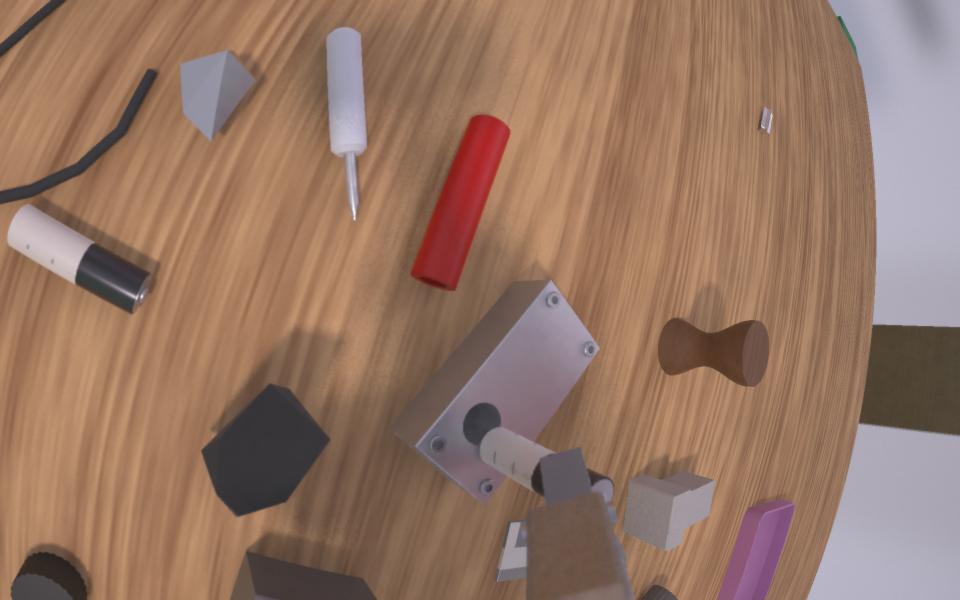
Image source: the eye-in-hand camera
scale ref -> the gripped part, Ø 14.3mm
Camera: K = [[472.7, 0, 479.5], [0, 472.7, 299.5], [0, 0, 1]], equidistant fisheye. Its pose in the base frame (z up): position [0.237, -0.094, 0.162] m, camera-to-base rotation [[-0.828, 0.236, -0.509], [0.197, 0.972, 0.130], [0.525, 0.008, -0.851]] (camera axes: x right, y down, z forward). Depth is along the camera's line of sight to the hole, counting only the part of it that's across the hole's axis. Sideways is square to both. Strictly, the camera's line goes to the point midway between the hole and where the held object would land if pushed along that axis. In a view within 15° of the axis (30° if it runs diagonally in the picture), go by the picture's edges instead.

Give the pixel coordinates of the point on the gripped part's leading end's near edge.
(481, 439)
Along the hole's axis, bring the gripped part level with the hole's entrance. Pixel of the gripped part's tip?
(494, 445)
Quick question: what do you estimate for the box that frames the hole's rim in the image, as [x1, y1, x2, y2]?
[462, 402, 500, 445]
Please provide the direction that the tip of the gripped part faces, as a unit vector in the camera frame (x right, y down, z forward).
[-0.56, -0.09, 0.83]
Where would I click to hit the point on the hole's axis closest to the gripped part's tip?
(483, 424)
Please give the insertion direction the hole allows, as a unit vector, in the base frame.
[0.00, 0.00, -1.00]
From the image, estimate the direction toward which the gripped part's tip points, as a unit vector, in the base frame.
[0.02, -0.09, -1.00]
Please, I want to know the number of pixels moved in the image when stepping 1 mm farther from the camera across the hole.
2.3
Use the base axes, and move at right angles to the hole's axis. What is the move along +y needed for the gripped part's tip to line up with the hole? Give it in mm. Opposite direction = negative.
-10
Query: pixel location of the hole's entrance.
(482, 424)
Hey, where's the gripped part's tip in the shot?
(495, 445)
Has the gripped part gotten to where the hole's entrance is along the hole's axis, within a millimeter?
yes
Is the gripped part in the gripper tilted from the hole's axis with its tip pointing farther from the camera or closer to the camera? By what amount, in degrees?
closer, 4 deg
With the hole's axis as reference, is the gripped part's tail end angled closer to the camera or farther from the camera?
farther
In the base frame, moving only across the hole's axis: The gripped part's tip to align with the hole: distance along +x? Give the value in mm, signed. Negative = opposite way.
3
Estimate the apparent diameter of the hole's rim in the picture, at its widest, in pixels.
44 px
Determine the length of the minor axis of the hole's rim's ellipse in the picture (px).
36 px
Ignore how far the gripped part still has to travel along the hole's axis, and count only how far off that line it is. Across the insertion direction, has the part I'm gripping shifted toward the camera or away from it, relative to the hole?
It has shifted away from the camera.
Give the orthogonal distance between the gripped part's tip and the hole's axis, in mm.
10 mm
